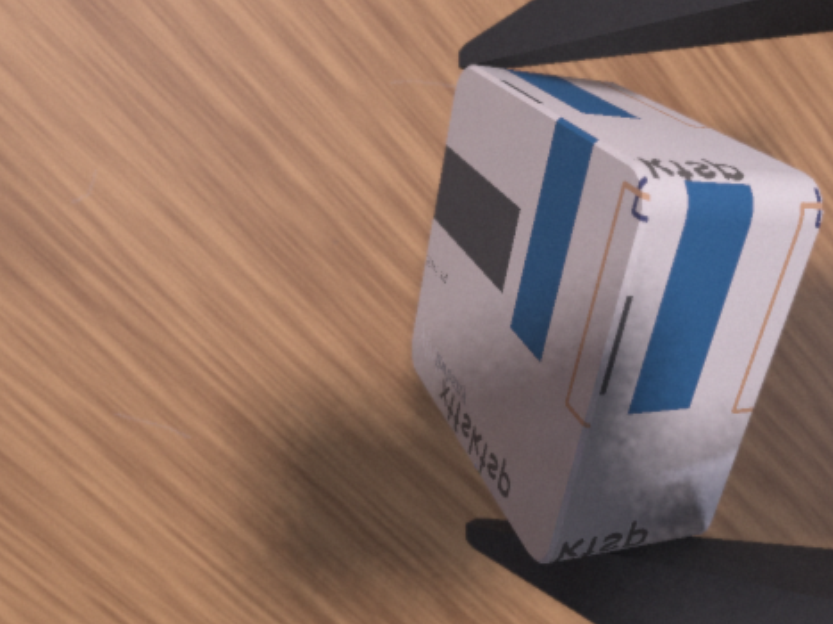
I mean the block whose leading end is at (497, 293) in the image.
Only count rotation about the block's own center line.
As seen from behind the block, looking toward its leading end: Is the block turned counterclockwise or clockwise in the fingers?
Counterclockwise
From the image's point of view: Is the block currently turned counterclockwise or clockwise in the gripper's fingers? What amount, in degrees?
Clockwise, 26.9°
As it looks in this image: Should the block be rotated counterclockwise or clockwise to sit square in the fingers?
Counterclockwise
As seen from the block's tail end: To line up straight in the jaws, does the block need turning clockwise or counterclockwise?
Clockwise
